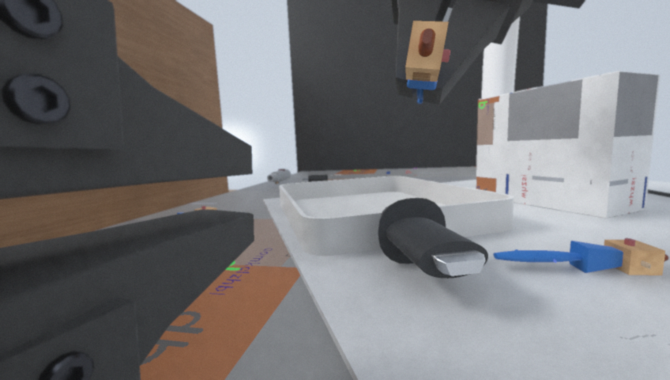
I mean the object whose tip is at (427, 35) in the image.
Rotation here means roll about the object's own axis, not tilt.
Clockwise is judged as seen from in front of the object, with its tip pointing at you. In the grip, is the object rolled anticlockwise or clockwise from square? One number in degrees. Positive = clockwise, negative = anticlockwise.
-10
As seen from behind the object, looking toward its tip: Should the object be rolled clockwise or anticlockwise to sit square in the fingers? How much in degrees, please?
anticlockwise, 10°
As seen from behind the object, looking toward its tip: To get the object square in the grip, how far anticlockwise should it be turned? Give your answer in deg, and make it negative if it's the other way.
+10
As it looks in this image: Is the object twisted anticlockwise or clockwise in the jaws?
anticlockwise
